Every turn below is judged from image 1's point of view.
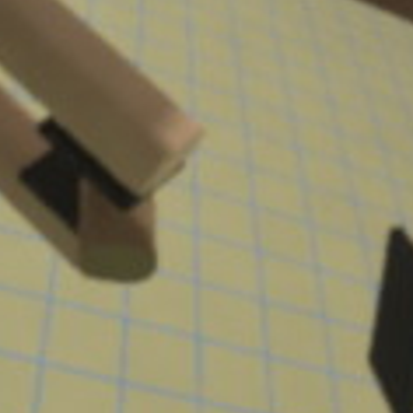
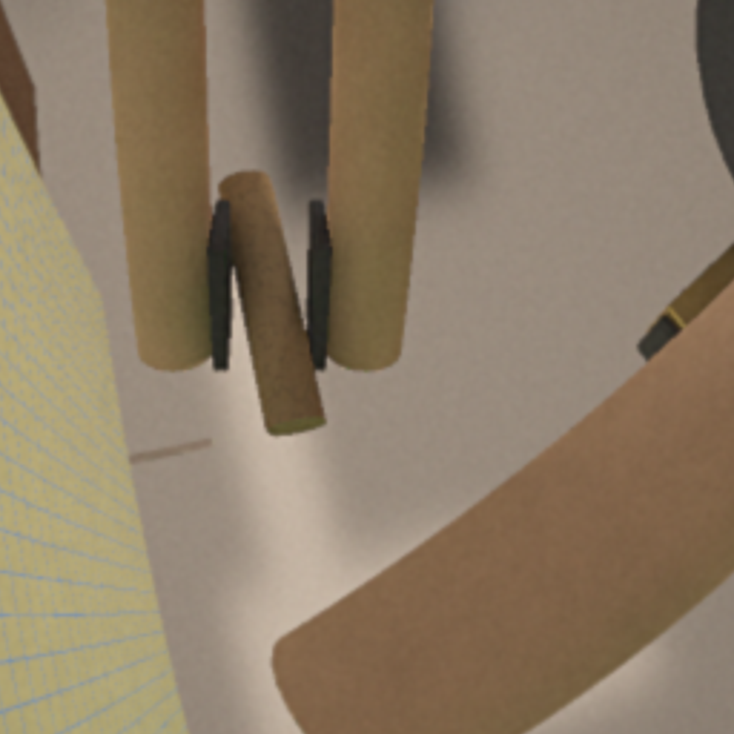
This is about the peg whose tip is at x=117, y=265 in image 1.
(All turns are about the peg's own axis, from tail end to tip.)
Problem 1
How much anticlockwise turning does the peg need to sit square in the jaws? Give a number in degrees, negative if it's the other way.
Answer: -10
